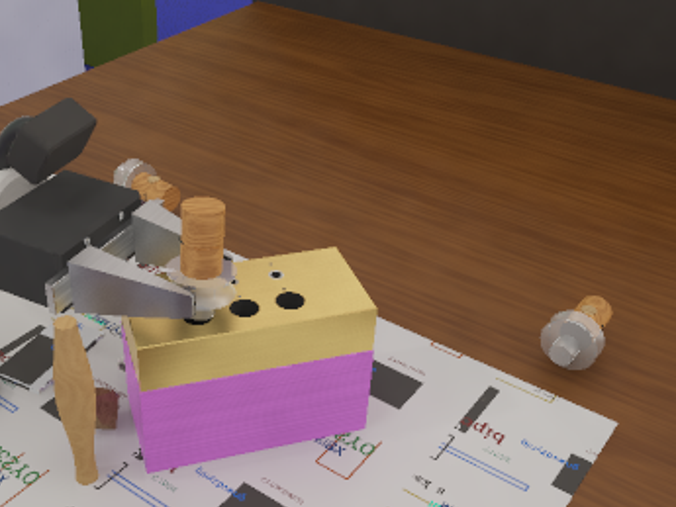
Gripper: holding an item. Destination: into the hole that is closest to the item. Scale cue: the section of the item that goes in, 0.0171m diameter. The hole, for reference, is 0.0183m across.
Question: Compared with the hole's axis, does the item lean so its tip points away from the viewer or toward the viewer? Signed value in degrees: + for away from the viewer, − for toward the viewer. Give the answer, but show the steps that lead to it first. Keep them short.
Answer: If it were straight, the item would be seen about 53° from end-on
It's seen about 58° from end-on
Its top leans 58 - 53 = 5° away from the viewer, so its tip points toward the viewer
Answer: -5
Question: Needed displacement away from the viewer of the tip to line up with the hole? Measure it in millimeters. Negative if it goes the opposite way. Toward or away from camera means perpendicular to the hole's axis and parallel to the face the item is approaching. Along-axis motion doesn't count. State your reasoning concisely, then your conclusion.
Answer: Tip at (199, 313), hole at (197, 315)
Gap along the axis ≈ 2.1 mm
Pushed straight in, it lands at (200, 315)
Its miss has a component of 0.3 px toward the viewer
Scale that way ≈ 1.02 px/mm
Offset = 0.3 / 1.02 = 0.3 mm
Answer: 0.3
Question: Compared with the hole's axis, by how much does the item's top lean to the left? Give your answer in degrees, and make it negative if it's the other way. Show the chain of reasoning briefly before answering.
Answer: Tip at (199, 313)
50 mm back along its center line: (202, 237)
If it were straight, that would be at (197, 241)
The difference has a component of 4.9 px to the right
At about 1.79 px/mm, that's 4.9 / 1.79 = 2.7 mm
Its top leans asin(2.7 / 50) = 3° that way, so its tip points to the left
Answer: -3
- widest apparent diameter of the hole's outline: 31 px
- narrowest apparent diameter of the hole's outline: 19 px
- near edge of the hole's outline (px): (198, 325)
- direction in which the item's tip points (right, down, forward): [-0.06, 0.87, 0.48]
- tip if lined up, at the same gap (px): (197, 312)
